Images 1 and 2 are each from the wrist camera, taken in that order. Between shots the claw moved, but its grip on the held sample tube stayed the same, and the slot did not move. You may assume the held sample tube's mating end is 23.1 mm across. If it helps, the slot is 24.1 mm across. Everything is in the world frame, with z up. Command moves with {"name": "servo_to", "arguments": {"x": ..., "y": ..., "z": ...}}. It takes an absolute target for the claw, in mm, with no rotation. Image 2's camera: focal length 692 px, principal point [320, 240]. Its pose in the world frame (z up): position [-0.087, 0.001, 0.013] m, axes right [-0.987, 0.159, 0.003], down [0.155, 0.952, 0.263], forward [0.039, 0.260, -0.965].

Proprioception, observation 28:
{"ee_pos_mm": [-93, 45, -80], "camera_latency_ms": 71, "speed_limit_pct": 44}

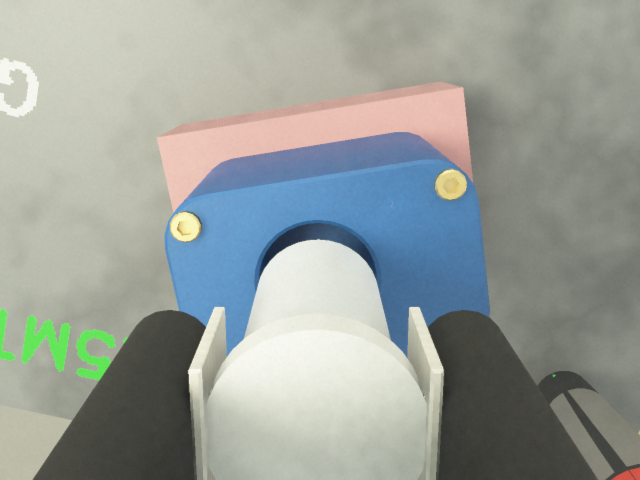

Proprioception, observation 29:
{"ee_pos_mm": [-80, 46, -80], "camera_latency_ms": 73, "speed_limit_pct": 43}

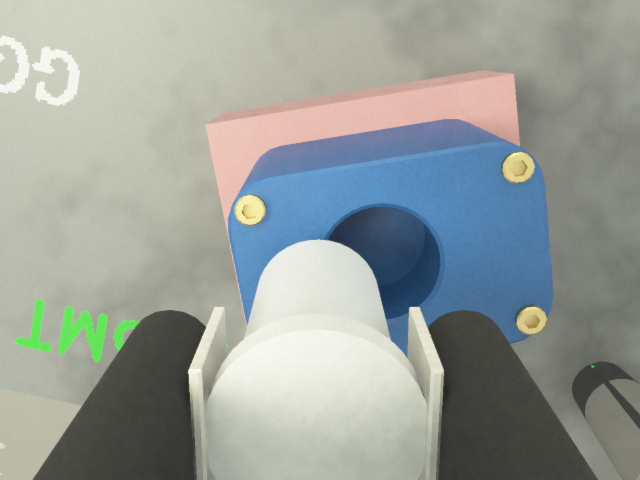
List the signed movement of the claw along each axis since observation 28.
[13, 1, 0]
